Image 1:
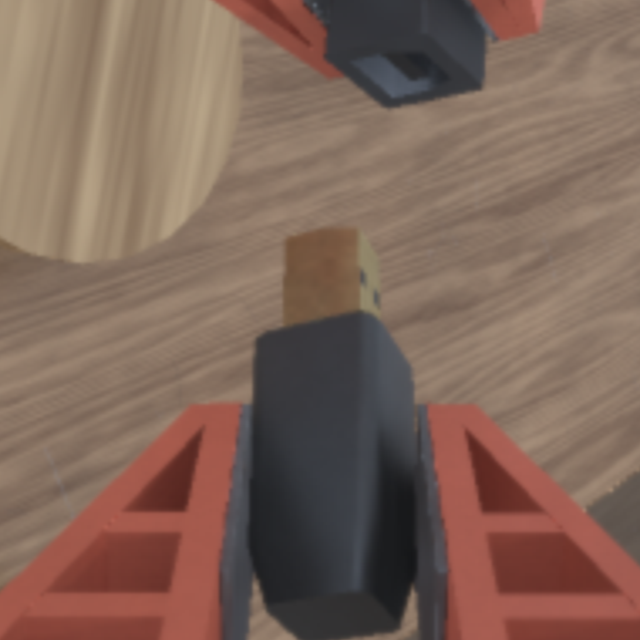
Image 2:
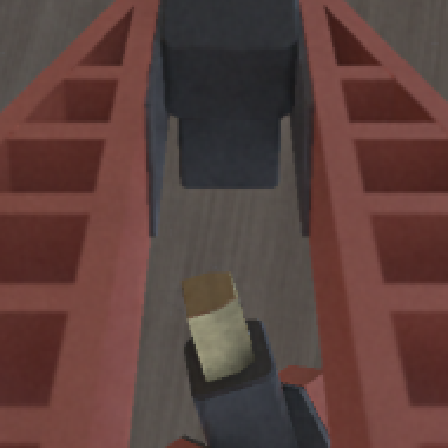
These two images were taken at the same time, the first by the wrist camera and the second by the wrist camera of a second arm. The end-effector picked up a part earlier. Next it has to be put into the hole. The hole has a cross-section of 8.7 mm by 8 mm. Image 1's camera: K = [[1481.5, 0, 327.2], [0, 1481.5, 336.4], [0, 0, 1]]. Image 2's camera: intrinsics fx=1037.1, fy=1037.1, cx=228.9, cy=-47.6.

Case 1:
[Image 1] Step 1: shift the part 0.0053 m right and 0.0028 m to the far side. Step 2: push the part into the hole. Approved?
Not yet. Tilt the part's rear end 5° left and 16° to the far side, pivoting on its tip. Roll it 11° counterclockwise, as seen from its rear end. Then make that move, and guide it straight in.
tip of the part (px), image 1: (334, 250)
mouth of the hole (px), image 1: (404, 72)
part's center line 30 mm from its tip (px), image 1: (334, 524)
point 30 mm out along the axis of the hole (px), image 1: (380, 344)
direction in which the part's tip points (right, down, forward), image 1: [0.00, -0.83, 0.55]
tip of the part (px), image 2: (208, 290)
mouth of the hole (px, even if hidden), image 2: (229, 150)
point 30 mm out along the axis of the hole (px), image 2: (229, 297)
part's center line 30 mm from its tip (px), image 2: (254, 444)
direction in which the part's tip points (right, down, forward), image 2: [-0.22, -0.89, -0.39]
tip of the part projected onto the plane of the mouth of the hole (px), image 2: (206, 180)
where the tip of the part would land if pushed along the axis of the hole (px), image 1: (354, 55)
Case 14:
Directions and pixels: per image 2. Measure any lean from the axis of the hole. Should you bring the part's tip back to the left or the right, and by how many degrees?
The right, 13°
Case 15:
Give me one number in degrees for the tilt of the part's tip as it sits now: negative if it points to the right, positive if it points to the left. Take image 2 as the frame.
+13°
